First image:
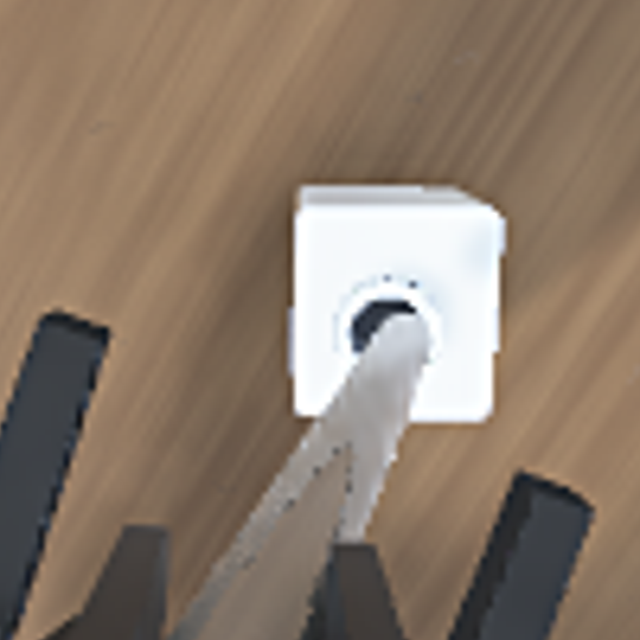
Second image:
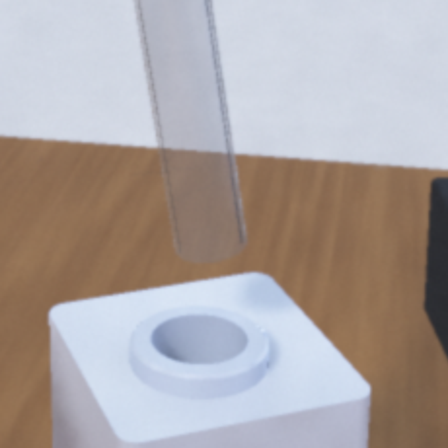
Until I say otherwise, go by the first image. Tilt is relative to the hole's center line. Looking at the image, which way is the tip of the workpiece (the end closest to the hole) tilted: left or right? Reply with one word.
right
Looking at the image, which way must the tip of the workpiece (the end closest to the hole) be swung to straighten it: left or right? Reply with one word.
left
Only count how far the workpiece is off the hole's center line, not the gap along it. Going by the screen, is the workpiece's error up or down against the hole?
The error is up on the screen.
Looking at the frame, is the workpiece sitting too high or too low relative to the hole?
Too high
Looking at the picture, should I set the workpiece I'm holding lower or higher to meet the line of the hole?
lower
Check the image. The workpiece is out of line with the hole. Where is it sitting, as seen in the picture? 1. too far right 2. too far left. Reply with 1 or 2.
1
